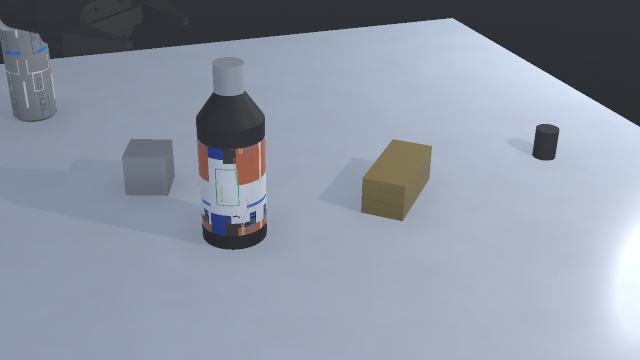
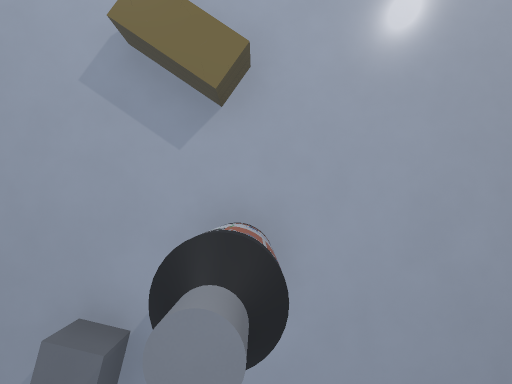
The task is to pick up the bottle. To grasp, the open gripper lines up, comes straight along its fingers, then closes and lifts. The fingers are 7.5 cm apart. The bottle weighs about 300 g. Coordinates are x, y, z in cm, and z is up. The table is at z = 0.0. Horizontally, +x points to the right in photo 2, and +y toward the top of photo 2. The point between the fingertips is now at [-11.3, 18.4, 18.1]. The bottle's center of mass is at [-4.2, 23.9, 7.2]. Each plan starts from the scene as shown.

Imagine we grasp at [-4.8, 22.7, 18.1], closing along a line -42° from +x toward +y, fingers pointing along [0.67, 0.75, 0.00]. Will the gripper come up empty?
Yes

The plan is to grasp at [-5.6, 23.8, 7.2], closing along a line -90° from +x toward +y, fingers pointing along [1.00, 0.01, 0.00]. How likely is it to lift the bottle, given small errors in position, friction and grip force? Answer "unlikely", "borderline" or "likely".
borderline

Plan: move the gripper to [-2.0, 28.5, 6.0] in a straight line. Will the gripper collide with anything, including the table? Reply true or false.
true
